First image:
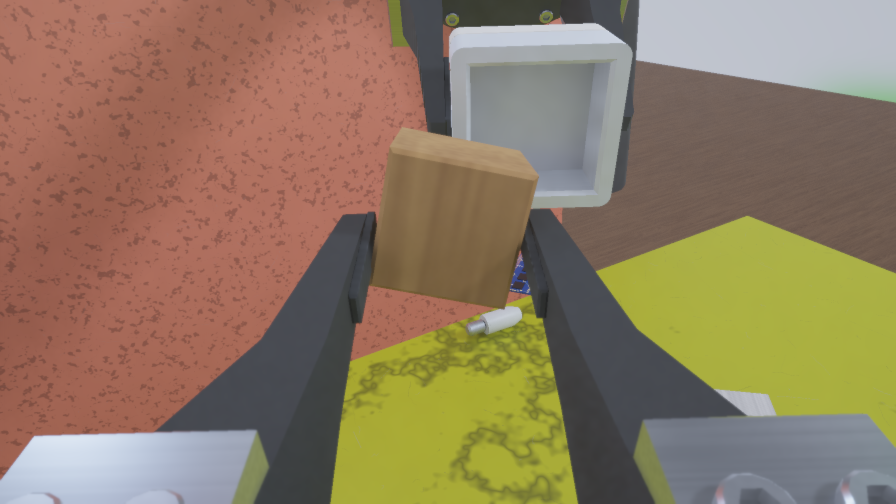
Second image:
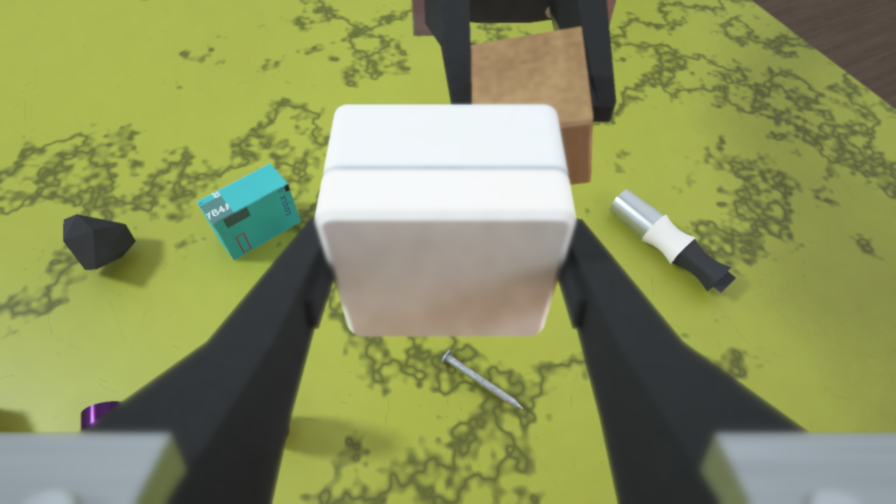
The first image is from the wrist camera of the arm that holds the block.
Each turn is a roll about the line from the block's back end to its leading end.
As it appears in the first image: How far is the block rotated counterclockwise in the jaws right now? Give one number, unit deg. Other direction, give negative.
-12.7
